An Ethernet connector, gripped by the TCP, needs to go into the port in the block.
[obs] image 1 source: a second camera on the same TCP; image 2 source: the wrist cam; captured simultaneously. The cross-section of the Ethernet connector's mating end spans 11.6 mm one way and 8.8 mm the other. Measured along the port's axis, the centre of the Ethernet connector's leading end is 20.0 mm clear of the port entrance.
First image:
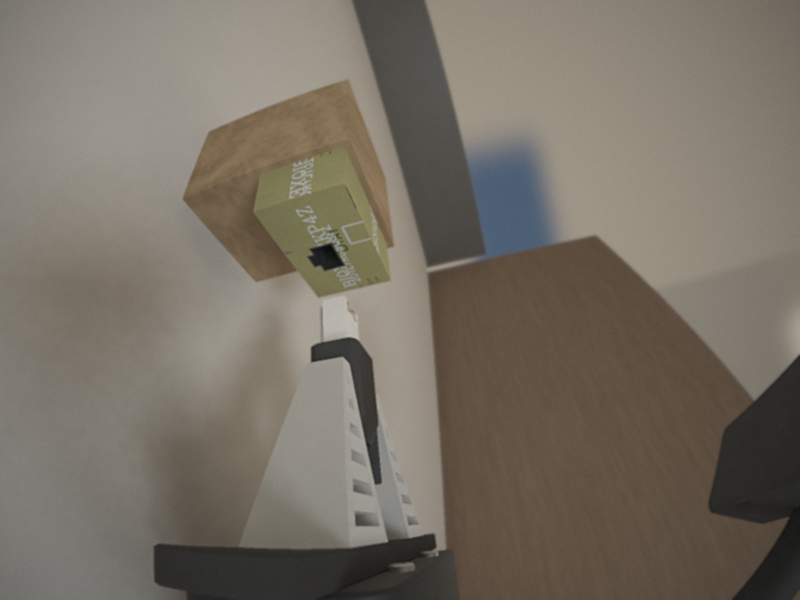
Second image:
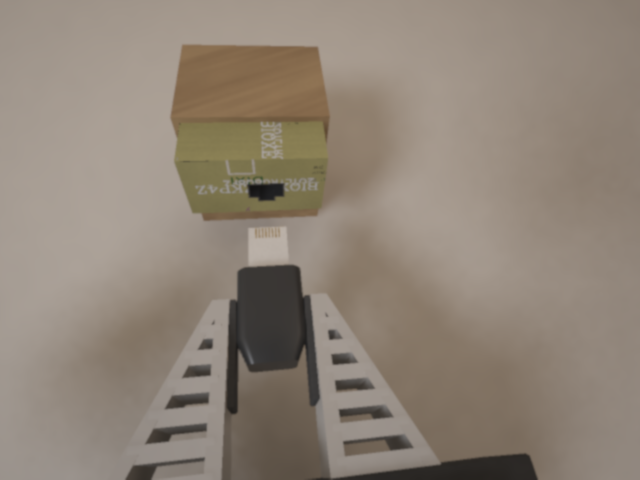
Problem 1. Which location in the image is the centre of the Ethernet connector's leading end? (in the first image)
(340, 306)
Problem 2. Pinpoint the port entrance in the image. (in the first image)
(327, 257)
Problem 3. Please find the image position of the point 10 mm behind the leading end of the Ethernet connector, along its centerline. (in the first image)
(341, 336)
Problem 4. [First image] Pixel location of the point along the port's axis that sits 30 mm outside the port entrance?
(328, 339)
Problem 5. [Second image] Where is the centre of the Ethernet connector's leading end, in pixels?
(267, 232)
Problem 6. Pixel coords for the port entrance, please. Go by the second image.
(266, 190)
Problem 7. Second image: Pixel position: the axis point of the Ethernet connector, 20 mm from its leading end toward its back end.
(270, 291)
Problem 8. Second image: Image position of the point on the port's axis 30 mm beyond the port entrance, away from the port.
(268, 266)
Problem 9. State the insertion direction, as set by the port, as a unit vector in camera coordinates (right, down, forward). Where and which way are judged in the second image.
[-0.10, -0.84, 0.54]
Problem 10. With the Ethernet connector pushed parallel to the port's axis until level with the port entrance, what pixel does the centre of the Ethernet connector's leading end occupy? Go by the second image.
(265, 183)
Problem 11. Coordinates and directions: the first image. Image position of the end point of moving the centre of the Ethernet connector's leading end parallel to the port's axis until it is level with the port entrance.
(339, 254)
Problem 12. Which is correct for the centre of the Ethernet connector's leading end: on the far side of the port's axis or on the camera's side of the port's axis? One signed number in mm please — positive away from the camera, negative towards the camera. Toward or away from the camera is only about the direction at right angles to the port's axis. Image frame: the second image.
-4.0
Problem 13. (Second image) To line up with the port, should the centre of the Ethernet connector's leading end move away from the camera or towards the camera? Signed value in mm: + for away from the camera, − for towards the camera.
4.0
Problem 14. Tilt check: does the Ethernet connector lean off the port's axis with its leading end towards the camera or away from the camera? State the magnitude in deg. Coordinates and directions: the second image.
Away, 0.3 deg
